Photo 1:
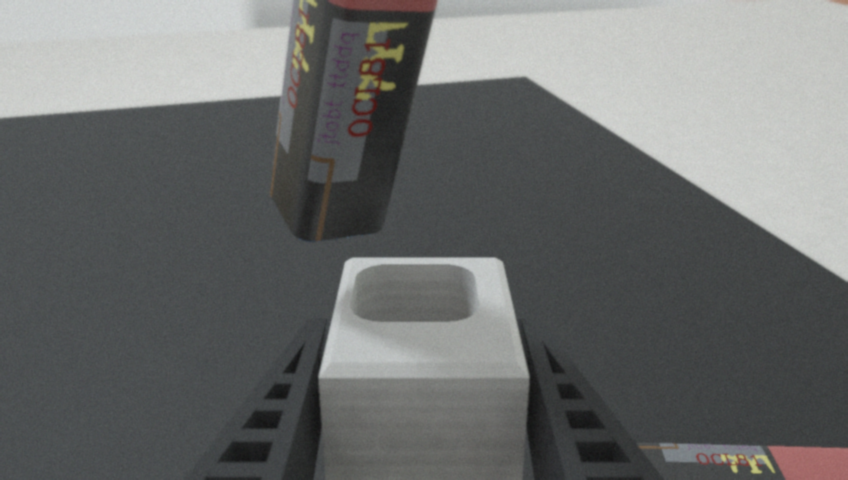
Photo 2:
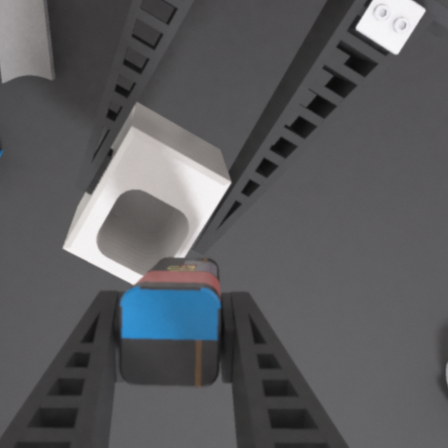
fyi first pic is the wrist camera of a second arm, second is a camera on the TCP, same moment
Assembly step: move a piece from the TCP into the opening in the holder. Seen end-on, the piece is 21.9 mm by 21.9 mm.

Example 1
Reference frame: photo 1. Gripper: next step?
Tilt the piece's tail end 11.8 deg to the left and 14.8 deg away from the viewer, pivoting on its tip. Roll it 29.6 deg clockwise, as seen from its tail end. Shift the piece 2.0 cm to the right and 0.5 cm toward the viewer. Then guide it straight in.
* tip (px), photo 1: [326, 209]
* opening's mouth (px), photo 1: [415, 290]
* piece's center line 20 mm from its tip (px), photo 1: [339, 134]
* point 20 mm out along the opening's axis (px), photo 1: [414, 210]
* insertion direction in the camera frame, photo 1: [0.00, 0.92, 0.40]
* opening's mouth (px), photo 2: [142, 234]
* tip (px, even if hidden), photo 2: [187, 289]
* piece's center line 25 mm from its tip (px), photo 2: [183, 298]
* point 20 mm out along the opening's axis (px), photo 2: [141, 255]
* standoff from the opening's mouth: 1.9 cm
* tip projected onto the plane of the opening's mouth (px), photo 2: [185, 267]
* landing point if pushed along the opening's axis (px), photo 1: [330, 283]
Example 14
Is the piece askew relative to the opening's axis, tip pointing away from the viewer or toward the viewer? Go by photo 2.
away
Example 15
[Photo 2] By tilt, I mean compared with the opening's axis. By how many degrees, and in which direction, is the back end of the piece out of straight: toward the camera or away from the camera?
18.4°, toward the camera
